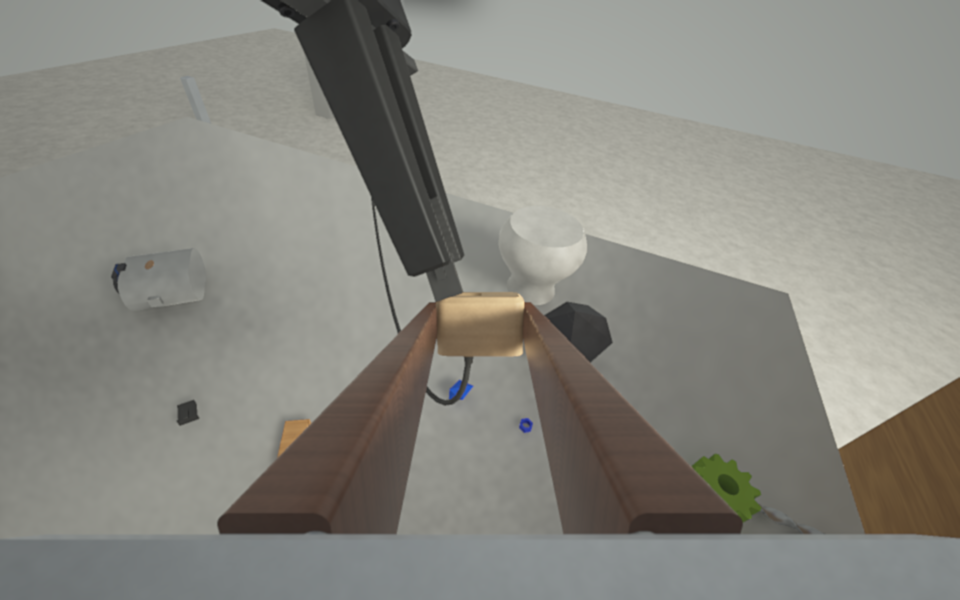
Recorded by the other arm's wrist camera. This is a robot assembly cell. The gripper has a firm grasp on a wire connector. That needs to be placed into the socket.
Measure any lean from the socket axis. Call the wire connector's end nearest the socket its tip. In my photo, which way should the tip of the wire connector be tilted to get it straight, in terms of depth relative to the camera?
Away from the camera
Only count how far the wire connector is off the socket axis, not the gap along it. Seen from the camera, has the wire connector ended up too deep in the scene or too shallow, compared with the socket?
Too shallow
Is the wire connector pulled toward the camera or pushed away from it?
pulled
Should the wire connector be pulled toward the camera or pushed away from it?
pushed
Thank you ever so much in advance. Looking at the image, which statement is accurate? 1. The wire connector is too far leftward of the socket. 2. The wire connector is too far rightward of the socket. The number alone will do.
1
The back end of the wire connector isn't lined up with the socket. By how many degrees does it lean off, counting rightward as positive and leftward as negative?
-17°
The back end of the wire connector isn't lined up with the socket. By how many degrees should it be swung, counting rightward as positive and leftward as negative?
+17°
